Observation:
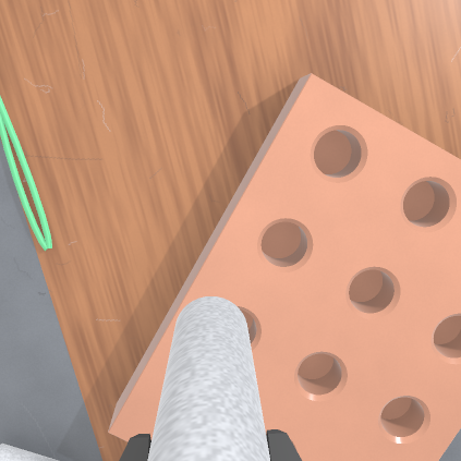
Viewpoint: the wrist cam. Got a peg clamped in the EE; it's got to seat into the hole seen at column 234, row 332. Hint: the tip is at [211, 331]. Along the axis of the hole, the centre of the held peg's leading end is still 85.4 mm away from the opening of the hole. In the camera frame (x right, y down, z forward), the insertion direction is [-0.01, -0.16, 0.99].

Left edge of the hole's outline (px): [211, 334]
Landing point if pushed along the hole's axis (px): [206, 247]
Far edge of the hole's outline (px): [236, 353]
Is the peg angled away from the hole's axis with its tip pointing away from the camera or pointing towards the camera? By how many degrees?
Away, 1.4°
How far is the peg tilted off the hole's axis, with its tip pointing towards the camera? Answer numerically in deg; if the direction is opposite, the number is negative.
-1.4
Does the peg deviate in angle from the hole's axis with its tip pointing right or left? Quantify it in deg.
Right, 1.6°
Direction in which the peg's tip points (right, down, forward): [0.02, -0.13, 0.99]
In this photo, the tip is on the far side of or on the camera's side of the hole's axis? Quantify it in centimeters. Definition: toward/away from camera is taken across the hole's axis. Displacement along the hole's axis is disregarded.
Camera's side, 4.03 cm
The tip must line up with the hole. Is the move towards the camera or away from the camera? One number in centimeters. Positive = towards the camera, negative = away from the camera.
-4.03
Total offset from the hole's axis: 4.10 cm
